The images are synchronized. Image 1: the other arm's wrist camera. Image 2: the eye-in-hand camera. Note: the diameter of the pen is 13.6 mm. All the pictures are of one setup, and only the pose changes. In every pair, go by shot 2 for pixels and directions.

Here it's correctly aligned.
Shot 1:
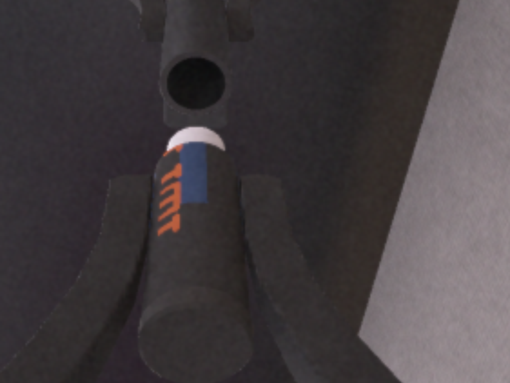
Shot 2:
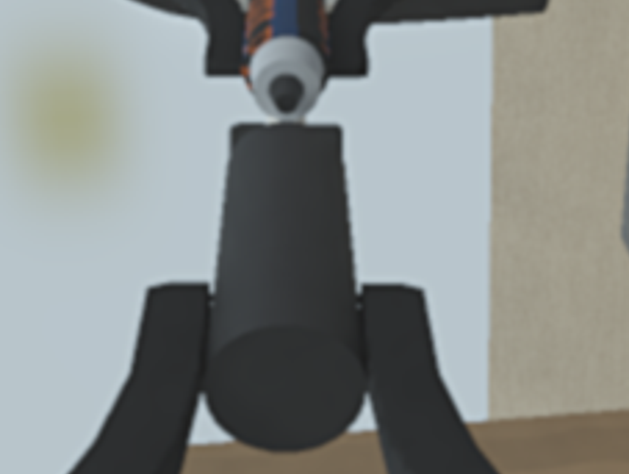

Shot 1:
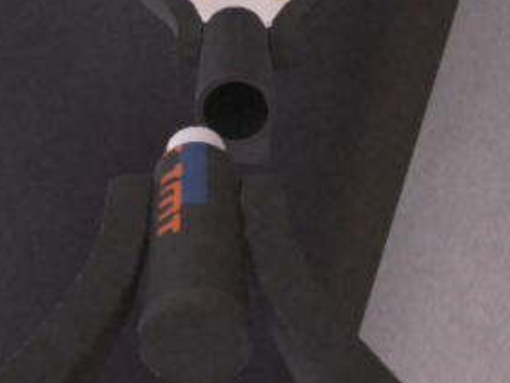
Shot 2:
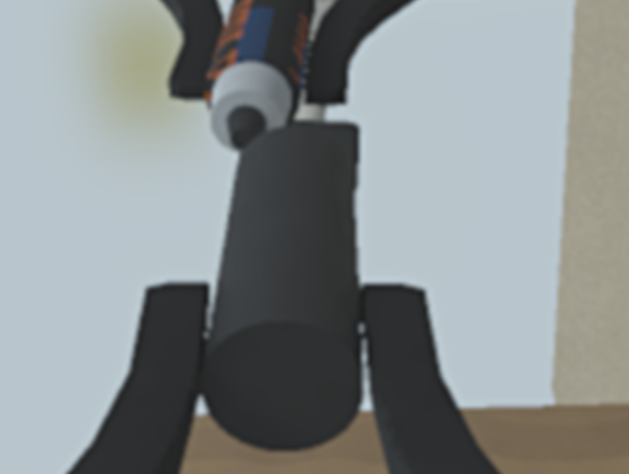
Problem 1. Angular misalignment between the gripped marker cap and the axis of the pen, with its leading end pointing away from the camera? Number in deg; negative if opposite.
+4
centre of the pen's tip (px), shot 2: (242, 140)
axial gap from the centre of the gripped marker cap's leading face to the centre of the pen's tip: 7.1 mm

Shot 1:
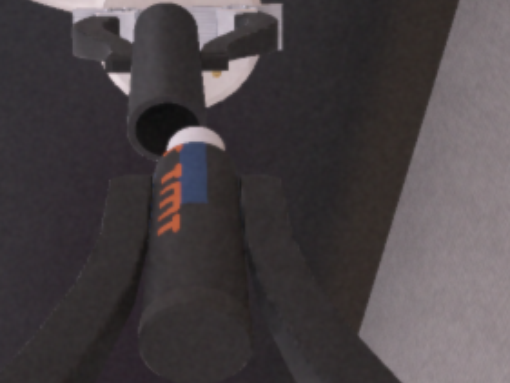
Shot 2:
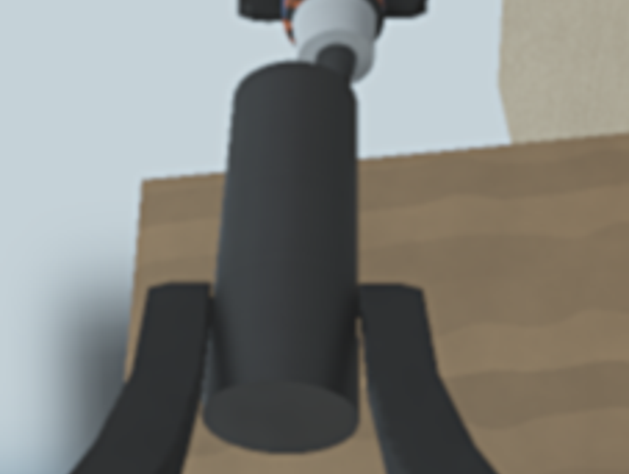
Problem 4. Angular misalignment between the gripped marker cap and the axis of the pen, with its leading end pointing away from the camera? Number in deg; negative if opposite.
-3
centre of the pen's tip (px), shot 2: (337, 84)
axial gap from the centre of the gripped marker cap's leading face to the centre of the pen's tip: 6.4 mm
